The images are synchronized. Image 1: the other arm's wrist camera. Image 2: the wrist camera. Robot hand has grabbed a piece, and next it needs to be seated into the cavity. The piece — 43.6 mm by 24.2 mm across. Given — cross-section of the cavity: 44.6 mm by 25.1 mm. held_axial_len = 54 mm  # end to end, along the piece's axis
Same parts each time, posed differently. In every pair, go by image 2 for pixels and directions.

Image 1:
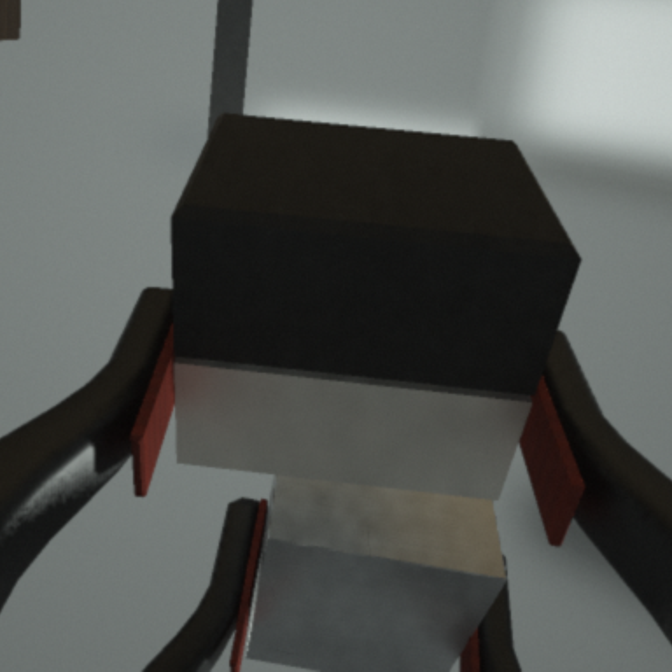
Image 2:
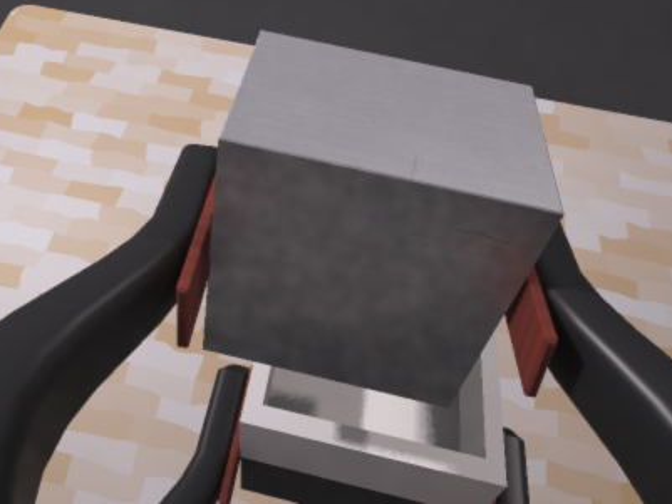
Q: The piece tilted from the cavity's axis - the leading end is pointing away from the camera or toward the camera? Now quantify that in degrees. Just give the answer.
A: Toward, 5°

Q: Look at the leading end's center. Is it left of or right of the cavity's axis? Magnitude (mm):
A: Left, 11.3 mm

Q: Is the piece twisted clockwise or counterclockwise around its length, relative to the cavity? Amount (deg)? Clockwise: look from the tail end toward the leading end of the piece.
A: Counterclockwise, 1°

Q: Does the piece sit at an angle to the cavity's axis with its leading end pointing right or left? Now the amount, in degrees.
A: Left, 2°

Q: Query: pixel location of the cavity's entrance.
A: (377, 362)

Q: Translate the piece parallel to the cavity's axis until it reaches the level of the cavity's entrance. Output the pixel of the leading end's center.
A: (322, 359)

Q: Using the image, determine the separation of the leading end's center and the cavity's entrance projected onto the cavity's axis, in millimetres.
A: 22.0 mm

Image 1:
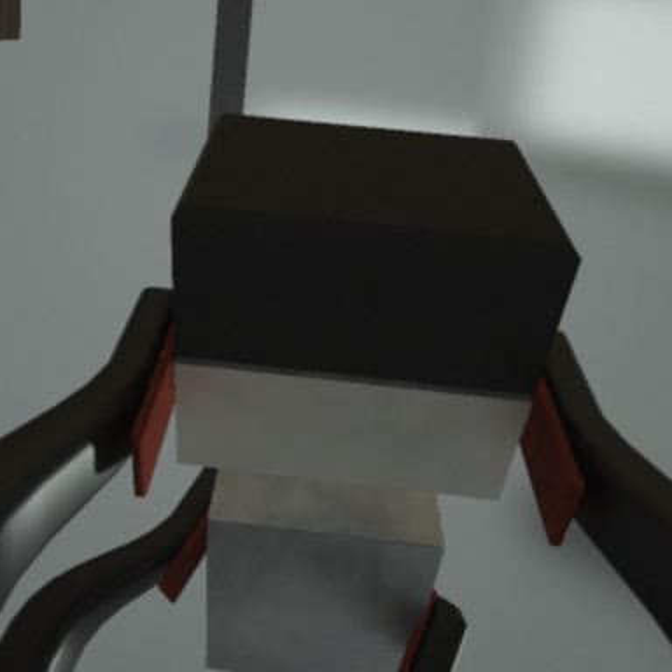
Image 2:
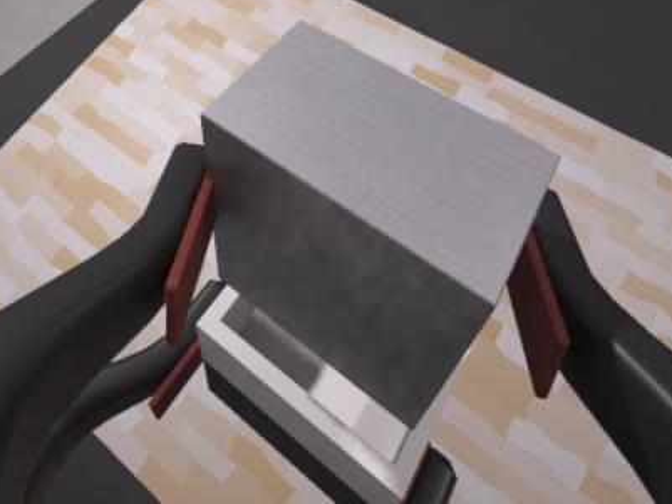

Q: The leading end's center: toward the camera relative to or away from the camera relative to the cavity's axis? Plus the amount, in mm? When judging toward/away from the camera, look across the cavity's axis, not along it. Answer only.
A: Away, 0.2 mm

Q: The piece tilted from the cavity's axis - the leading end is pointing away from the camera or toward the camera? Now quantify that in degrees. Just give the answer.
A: 0°

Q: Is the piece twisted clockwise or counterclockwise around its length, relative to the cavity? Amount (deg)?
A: 0°

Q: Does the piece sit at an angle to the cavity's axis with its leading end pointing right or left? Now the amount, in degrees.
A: 0°

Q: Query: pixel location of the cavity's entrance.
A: (333, 334)

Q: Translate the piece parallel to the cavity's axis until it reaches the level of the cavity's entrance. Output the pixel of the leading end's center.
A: (333, 333)

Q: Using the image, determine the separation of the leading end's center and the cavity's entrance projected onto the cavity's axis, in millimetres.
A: 21.1 mm

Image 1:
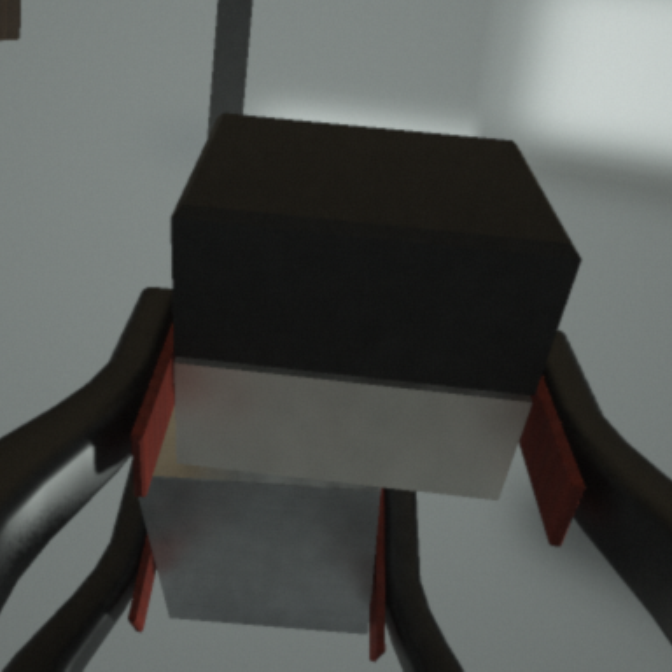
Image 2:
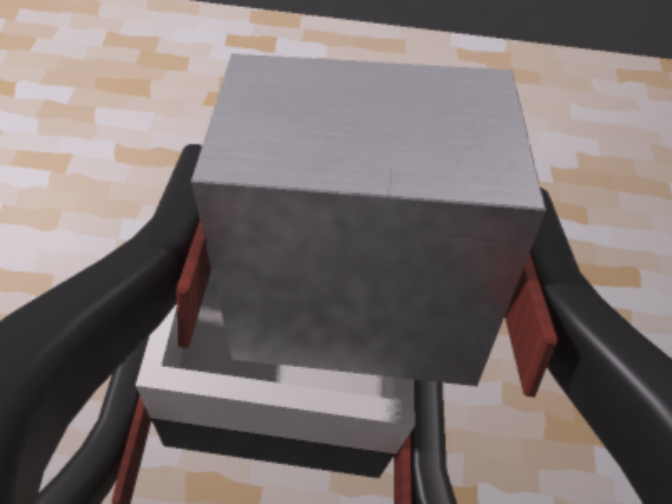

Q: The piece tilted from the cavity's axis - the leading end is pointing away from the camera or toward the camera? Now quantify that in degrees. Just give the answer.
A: Toward, 4°

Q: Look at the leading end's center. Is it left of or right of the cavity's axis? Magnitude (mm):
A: Right, 13.3 mm

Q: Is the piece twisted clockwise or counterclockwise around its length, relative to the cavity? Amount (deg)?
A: 0°

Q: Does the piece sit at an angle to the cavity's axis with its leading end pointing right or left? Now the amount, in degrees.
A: Right, 5°

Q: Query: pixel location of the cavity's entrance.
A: (285, 312)

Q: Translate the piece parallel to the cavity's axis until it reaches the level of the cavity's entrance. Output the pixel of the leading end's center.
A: (350, 320)

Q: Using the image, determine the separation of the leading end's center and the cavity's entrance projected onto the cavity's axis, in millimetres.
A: 8.3 mm

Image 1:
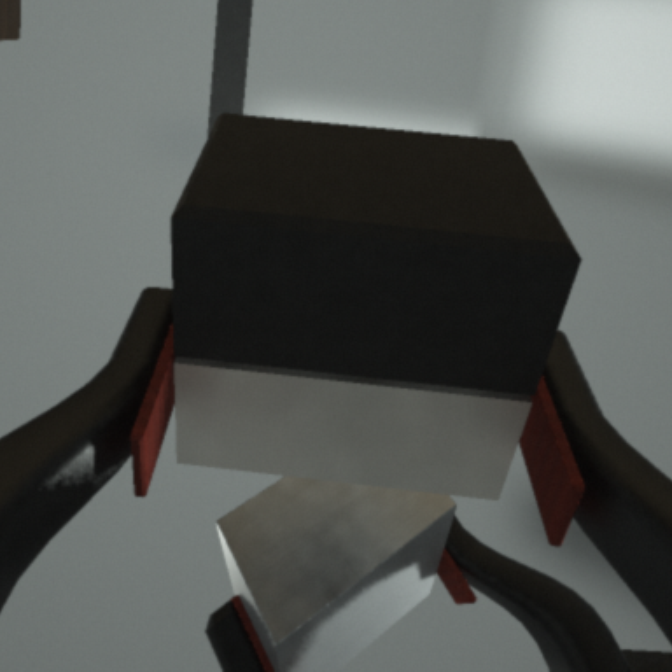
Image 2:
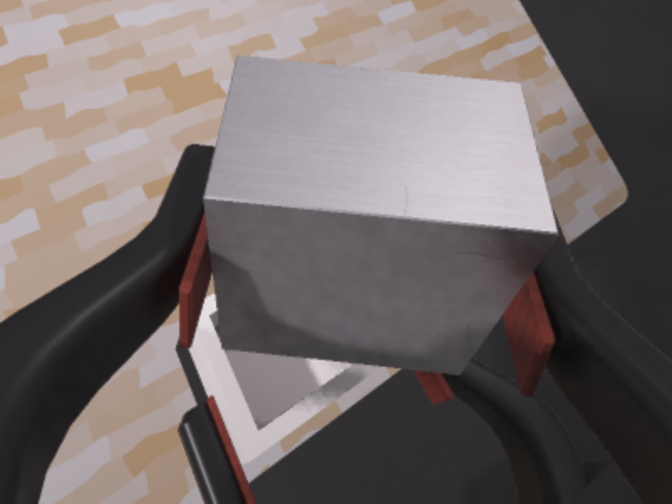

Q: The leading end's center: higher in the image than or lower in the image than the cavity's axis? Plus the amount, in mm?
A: Lower, 2.5 mm

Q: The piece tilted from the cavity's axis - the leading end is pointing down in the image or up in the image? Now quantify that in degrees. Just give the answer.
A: Down, 7°

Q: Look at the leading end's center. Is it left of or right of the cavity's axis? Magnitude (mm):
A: Left, 2.1 mm

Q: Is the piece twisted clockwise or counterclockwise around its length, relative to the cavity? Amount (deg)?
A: Clockwise, 36°

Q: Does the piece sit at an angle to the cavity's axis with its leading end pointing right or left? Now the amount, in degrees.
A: Right, 10°

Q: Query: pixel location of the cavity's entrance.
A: (315, 318)

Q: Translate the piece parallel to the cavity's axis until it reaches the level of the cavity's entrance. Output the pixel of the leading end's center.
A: (306, 329)

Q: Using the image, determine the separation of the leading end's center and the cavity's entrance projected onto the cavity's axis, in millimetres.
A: 31.1 mm

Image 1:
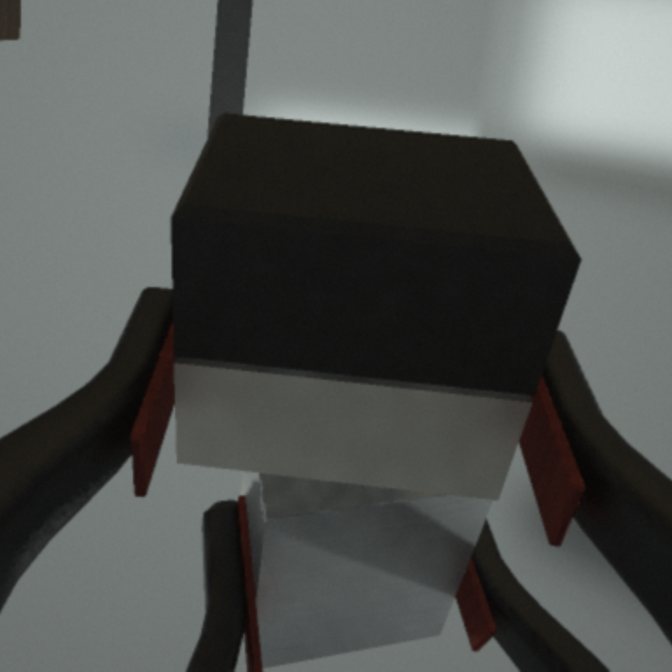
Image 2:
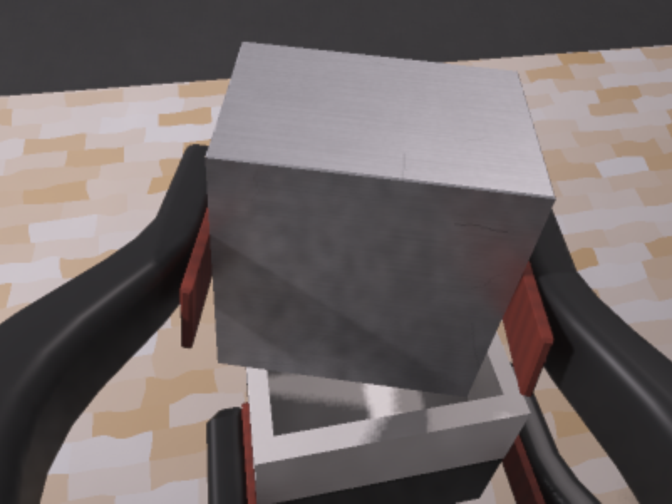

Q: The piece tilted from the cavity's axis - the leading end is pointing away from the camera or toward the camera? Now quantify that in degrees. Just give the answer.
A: Toward, 1°

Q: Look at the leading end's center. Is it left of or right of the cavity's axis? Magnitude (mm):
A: Left, 7.0 mm

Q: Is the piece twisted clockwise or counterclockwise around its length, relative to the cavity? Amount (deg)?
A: Clockwise, 15°

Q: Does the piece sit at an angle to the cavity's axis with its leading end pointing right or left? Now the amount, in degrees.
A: Left, 1°

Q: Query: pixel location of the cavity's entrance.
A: (375, 344)

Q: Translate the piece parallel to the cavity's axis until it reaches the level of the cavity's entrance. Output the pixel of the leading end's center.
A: (339, 343)

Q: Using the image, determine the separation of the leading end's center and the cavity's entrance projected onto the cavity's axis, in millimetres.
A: 12.3 mm

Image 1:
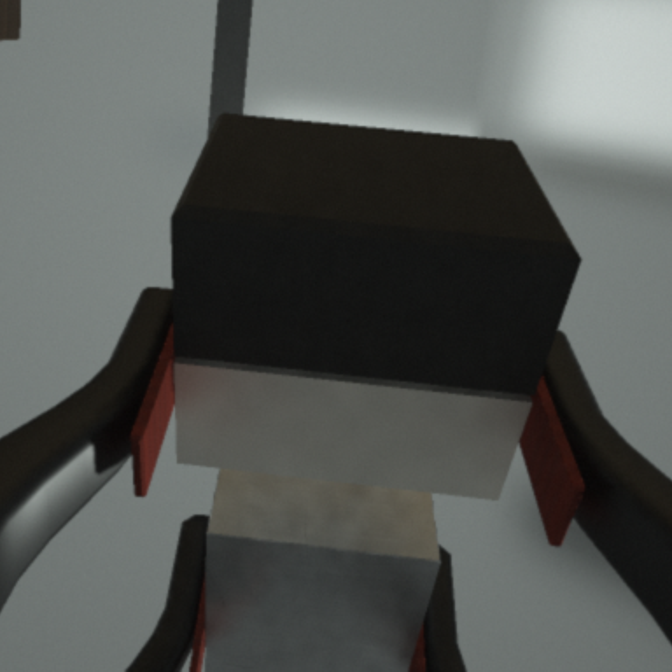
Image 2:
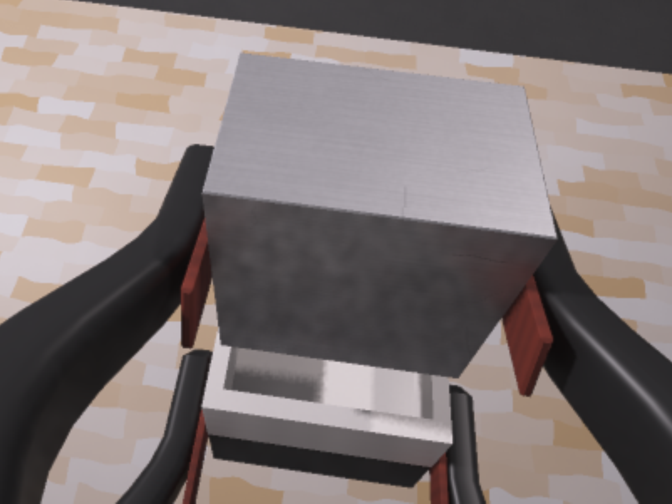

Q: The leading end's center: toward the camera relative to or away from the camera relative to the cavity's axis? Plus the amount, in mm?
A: 0.0 mm

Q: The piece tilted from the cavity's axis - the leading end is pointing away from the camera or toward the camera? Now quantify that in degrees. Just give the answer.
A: 0°

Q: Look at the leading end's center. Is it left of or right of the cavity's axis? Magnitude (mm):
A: 0.0 mm

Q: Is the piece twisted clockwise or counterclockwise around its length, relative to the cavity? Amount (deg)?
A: 0°

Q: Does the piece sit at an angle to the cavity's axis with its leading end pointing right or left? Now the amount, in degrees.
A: 0°

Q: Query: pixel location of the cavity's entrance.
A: (332, 339)

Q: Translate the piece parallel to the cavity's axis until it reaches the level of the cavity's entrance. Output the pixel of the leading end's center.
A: (332, 339)

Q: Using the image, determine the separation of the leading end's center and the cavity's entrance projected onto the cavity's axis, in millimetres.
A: 24.8 mm
